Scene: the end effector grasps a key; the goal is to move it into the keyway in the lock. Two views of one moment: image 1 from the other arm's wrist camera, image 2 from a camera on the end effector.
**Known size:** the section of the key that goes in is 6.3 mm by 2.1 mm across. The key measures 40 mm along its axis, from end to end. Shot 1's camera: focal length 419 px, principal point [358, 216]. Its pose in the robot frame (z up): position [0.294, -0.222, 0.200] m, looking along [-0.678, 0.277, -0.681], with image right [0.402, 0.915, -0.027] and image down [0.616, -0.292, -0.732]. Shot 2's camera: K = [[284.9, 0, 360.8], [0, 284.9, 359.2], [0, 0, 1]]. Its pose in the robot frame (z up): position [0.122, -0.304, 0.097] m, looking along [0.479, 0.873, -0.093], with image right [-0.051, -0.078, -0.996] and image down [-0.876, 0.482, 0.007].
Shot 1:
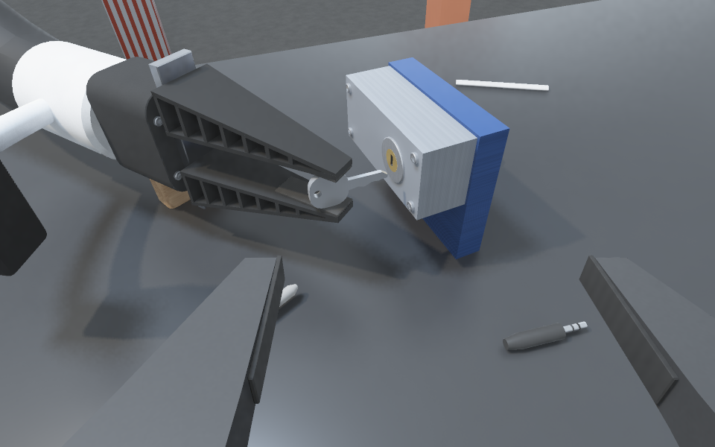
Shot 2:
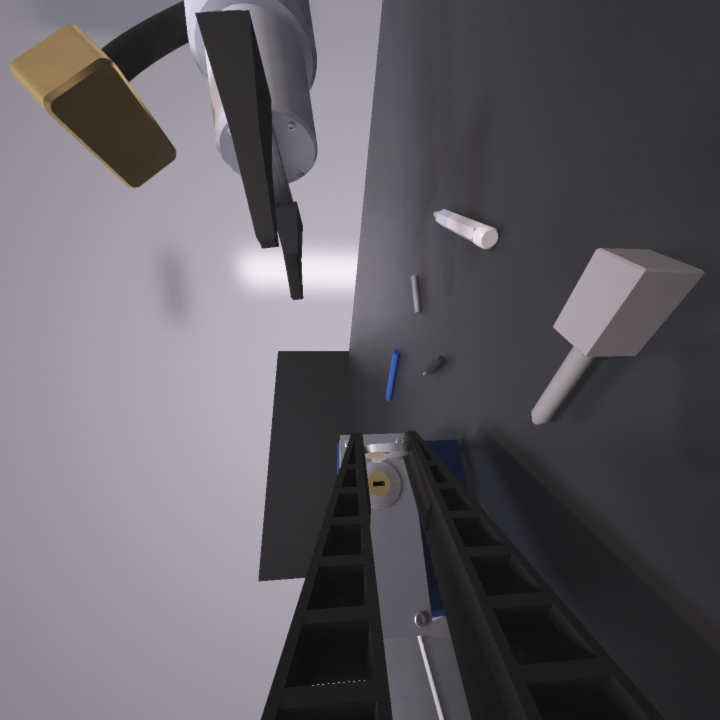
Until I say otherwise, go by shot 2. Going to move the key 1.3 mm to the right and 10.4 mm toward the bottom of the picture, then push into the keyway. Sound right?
Yes. It's already straight, so go ahead.
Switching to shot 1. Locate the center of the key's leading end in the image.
[386, 174]
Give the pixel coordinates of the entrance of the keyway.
[391, 160]
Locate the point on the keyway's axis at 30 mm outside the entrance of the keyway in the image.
[337, 175]
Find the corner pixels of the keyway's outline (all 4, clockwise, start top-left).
[390, 154], [392, 156], [392, 166], [390, 164]
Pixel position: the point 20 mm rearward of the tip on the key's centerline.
[348, 184]
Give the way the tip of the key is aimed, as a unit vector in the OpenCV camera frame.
[0.93, -0.26, 0.27]
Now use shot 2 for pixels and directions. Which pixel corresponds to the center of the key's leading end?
[377, 460]
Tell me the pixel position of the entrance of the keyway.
[378, 483]
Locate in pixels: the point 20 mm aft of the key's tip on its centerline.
[382, 454]
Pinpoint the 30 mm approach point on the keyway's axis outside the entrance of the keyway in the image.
[387, 476]
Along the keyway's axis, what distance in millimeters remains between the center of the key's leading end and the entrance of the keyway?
8.1 mm
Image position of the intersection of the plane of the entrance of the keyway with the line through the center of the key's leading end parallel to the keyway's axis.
[376, 463]
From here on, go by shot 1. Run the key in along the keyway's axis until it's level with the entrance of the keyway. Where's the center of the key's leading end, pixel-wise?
[401, 170]
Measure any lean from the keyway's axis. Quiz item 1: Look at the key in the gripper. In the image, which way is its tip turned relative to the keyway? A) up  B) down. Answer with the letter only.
B
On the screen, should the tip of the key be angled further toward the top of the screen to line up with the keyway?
Yes
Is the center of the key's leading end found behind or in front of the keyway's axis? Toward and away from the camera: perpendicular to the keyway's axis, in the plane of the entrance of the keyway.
in front
